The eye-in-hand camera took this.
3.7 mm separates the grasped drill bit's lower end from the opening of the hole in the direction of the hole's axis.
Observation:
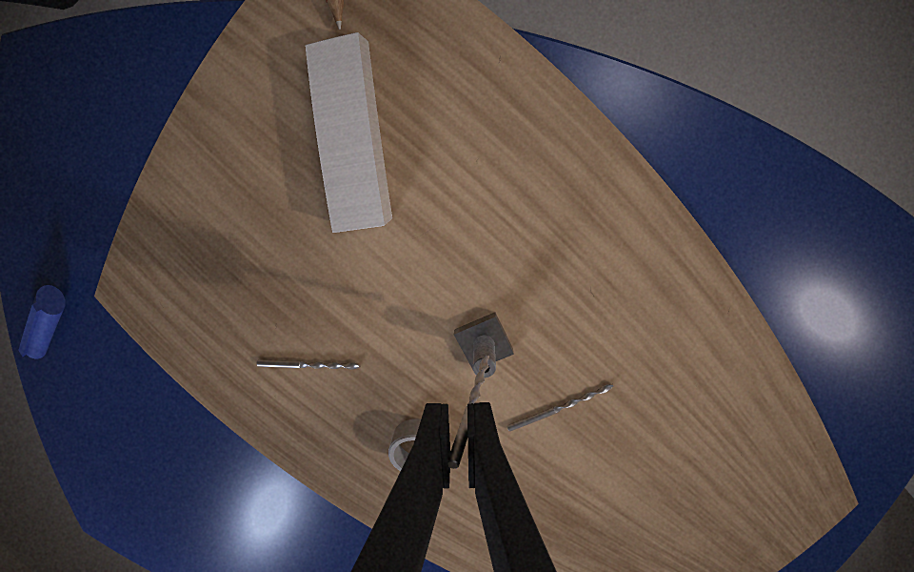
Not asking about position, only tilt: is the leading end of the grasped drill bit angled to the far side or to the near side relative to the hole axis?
near side

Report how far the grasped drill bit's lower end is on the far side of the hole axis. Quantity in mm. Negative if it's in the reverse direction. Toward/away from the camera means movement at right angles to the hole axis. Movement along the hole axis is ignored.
-7

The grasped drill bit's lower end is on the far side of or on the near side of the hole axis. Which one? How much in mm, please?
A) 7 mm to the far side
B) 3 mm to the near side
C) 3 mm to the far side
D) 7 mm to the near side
D

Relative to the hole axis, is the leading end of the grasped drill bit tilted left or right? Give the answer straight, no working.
right

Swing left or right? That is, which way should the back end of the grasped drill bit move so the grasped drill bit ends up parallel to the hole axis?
right
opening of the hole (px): [484, 368]
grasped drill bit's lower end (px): [486, 358]
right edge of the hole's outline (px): [489, 368]
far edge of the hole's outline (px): [484, 372]
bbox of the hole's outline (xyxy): [479, 363, 489, 372]
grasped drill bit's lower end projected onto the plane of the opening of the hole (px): [486, 354]
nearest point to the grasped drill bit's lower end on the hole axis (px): [484, 372]
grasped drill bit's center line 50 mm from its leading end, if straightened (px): [487, 428]
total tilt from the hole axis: 11.0°
